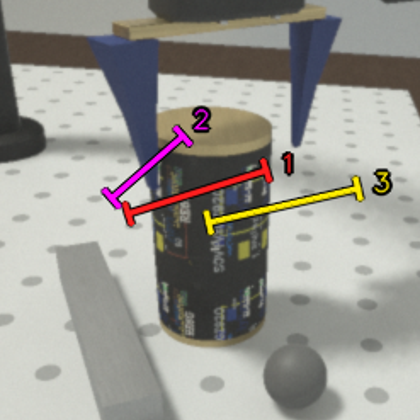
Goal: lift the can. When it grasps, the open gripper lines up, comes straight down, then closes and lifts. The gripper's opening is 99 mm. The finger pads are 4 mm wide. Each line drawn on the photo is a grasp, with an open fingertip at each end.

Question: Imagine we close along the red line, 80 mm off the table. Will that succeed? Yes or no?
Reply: Yes
